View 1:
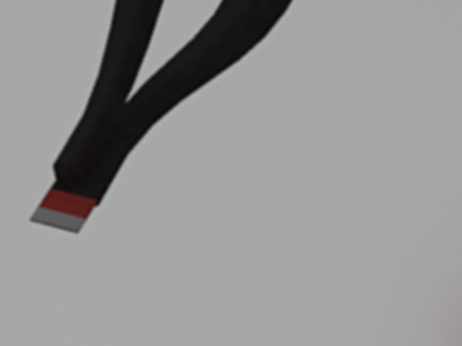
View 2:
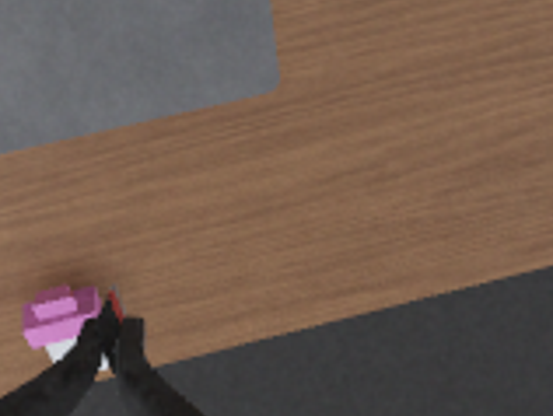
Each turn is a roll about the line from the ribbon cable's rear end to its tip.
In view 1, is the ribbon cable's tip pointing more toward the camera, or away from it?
toward
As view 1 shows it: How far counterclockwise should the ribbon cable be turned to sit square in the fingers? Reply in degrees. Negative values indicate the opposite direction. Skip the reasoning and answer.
18
